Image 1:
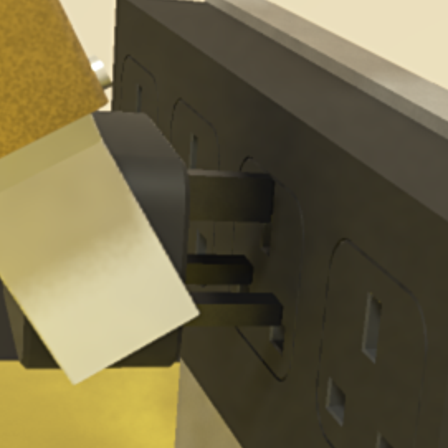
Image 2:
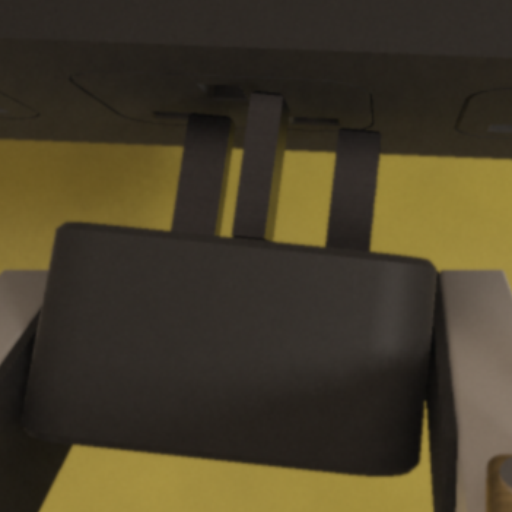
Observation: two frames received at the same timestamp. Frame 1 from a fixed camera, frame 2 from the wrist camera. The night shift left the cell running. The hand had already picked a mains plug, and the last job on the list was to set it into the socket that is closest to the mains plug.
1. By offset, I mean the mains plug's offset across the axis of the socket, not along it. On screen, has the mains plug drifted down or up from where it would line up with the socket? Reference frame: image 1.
Up

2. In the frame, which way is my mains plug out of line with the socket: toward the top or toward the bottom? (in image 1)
top

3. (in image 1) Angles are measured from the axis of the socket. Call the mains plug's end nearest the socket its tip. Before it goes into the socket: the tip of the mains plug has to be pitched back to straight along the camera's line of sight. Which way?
Away from the lens

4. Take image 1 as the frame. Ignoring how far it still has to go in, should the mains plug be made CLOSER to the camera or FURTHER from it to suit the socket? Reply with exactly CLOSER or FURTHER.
FURTHER
